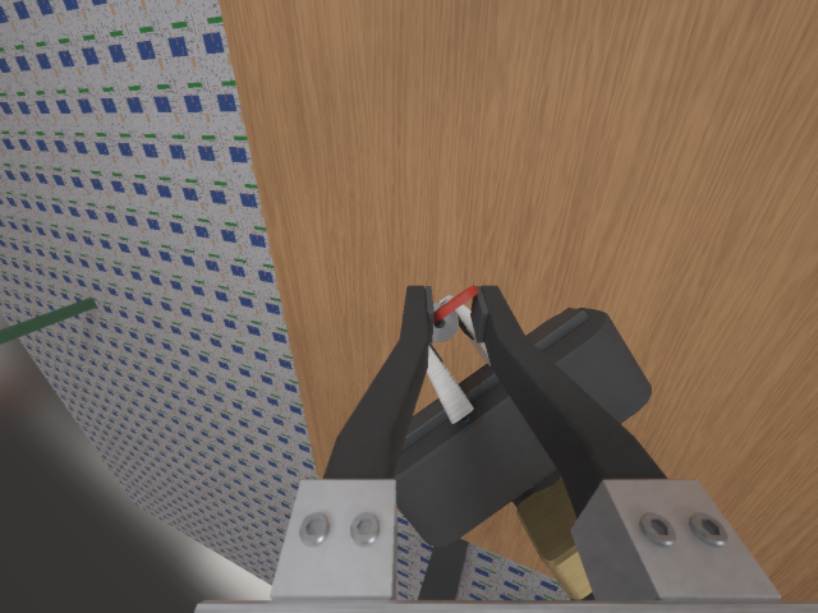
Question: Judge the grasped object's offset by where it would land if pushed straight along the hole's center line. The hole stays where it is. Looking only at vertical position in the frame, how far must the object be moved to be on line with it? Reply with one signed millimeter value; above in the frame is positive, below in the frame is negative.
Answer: -8.9 mm

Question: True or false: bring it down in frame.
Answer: True

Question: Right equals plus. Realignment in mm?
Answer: -2.1 mm
